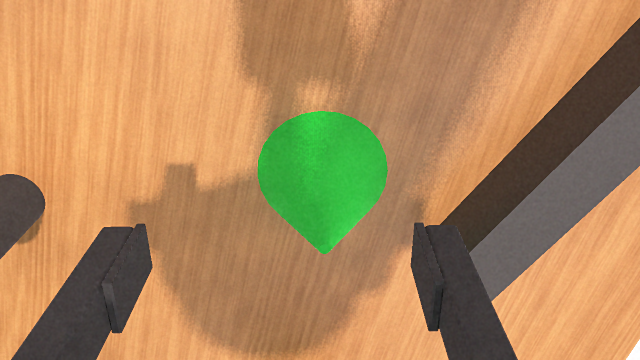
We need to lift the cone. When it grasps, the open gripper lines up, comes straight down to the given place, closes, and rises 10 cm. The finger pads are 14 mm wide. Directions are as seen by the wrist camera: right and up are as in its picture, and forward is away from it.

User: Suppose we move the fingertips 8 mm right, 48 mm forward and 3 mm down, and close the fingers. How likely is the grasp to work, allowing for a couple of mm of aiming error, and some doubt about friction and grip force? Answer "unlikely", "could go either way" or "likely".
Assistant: could go either way

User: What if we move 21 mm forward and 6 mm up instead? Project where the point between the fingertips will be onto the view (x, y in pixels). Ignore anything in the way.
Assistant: [286, 217]

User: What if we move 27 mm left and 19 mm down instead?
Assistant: [183, 314]

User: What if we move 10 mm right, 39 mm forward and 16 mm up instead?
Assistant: [317, 186]

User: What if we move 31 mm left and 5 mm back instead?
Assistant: [163, 247]

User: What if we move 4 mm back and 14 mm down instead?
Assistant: [279, 299]

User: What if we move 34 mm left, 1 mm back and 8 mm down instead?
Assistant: [156, 273]
